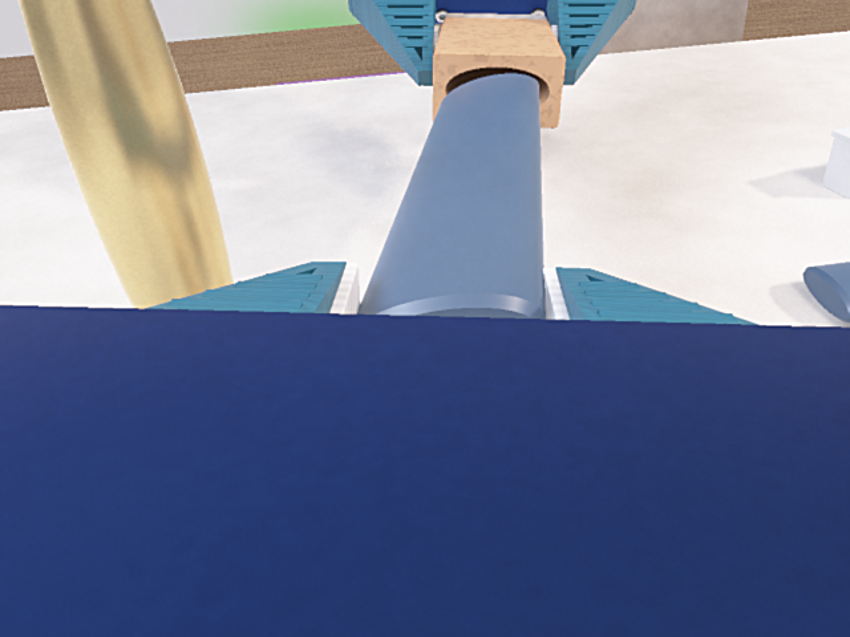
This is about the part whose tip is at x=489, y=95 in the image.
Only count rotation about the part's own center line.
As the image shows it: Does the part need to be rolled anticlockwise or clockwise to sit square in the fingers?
Clockwise
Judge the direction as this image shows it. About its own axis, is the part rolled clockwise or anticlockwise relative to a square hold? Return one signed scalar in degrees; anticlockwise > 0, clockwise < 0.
+15
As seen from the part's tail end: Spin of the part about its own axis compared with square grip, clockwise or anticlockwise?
Anticlockwise
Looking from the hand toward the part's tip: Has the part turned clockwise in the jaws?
No
